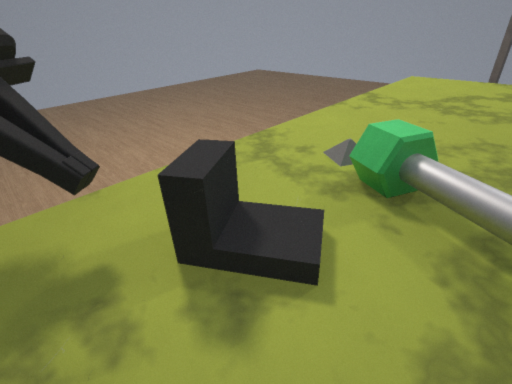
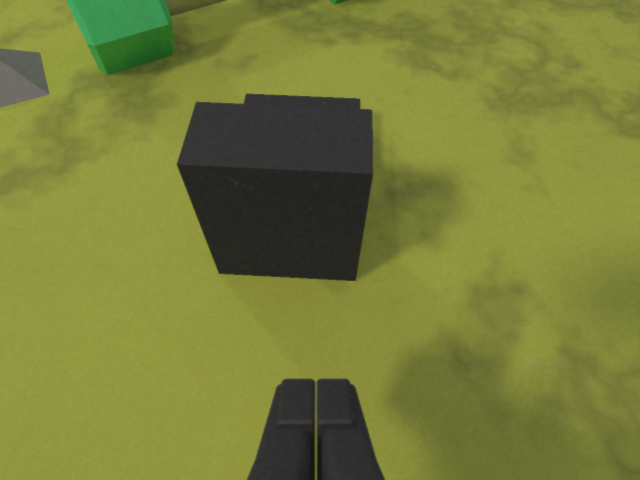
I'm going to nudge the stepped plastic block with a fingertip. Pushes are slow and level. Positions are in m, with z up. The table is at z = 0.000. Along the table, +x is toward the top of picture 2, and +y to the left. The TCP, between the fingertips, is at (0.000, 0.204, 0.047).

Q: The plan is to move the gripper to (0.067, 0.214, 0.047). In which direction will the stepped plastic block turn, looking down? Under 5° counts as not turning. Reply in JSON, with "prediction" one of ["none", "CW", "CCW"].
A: {"prediction": "none"}

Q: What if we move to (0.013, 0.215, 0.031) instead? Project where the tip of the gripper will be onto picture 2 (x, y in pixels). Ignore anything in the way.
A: (273, 377)

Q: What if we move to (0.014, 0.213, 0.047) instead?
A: (278, 355)

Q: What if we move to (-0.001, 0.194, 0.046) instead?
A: (357, 422)

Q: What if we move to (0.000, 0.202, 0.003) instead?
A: (321, 445)

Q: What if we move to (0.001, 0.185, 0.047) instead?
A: (396, 409)

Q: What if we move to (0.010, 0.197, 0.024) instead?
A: (339, 395)
